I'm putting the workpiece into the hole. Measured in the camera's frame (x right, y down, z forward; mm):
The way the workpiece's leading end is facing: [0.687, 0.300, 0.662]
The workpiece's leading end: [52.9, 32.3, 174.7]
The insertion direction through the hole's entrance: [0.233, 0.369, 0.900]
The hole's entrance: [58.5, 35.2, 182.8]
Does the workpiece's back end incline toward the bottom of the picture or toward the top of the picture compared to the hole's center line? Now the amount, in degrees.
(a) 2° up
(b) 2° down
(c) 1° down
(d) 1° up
a
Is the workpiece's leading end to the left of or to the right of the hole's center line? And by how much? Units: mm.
3 mm left
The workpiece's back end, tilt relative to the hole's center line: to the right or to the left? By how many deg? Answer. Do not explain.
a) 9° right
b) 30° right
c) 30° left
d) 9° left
c
